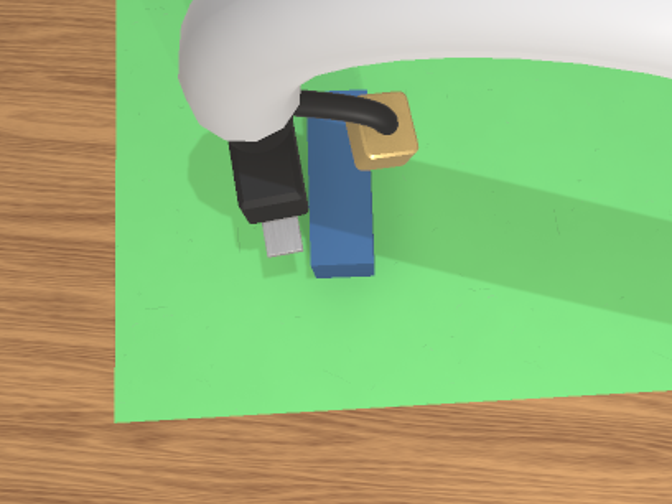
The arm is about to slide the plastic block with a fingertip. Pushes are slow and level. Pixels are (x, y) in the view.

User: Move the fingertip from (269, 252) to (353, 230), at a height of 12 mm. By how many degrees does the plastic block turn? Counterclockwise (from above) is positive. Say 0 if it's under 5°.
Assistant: 25

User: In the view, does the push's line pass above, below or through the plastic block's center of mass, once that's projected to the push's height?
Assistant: Below it

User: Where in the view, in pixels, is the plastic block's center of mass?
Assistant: (341, 185)

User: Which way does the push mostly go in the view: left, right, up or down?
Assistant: right
